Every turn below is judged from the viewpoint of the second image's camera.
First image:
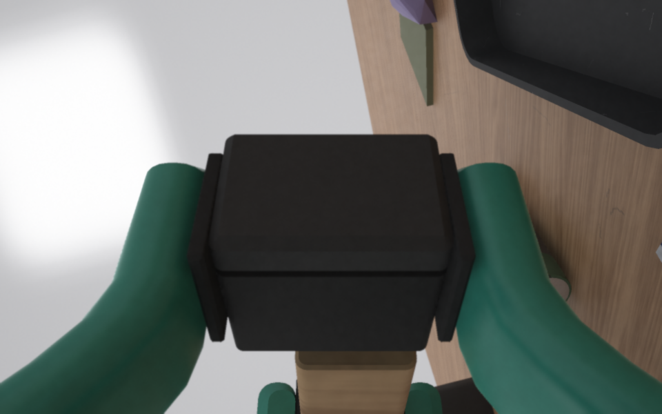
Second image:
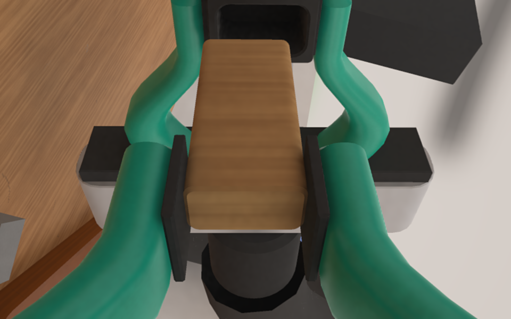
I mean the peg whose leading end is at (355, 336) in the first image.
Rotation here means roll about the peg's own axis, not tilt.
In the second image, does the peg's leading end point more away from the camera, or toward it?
Away
